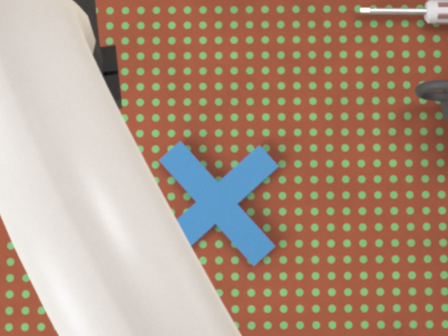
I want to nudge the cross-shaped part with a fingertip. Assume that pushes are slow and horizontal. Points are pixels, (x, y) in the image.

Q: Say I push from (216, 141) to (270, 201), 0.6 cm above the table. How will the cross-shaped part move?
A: It slides, and turns clockwise by about 40° (seen from above).
